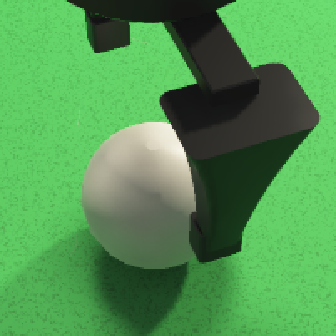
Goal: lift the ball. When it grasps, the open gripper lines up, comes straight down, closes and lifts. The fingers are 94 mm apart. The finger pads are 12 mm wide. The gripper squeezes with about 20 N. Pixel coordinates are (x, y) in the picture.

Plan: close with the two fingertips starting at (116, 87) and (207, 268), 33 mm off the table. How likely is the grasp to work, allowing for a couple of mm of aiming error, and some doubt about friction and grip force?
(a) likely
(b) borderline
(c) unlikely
a
